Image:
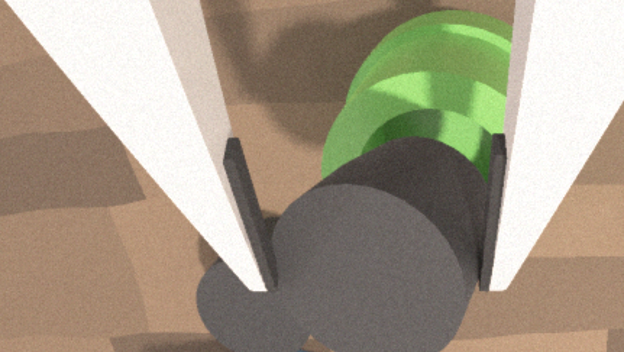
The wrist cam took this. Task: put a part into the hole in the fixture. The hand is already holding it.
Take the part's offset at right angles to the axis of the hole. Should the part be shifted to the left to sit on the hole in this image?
No

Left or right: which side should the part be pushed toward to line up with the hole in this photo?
right

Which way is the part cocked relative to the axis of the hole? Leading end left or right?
right

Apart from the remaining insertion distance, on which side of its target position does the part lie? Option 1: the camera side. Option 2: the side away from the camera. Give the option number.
1

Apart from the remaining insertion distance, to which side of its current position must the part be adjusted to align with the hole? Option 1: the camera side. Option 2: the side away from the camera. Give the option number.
2

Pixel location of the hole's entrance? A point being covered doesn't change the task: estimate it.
[434, 182]

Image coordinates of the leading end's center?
[422, 204]

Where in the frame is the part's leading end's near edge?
[441, 141]

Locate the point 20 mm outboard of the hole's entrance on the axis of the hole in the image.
[417, 235]

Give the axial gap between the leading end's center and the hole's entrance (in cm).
1.3 cm

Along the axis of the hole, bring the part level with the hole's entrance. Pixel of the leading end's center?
[433, 171]

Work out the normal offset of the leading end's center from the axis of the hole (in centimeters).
0.2 cm
